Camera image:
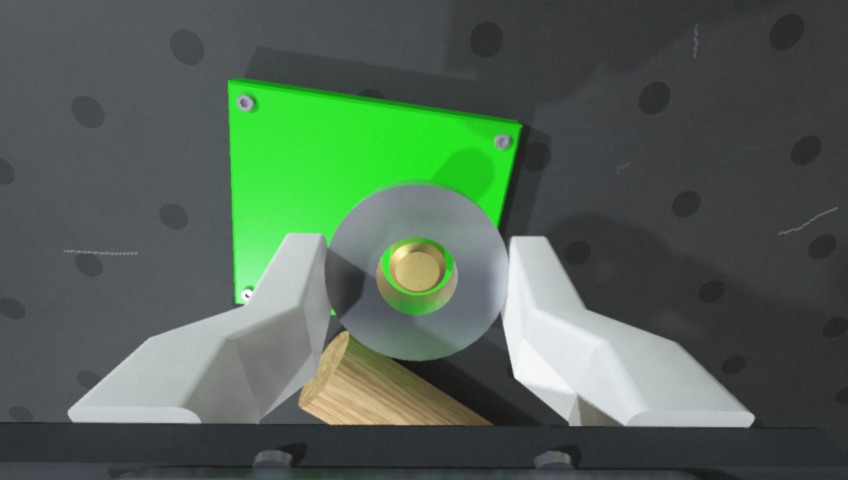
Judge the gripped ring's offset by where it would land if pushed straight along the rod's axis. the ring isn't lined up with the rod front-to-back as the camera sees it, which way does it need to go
back, away from the camera
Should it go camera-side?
No.
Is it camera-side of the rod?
Yes.
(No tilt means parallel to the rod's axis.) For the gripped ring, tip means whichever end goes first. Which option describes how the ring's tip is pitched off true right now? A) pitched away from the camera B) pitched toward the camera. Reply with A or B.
A
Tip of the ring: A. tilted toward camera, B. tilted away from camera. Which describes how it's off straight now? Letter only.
B
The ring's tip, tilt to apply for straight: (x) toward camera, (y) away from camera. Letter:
x
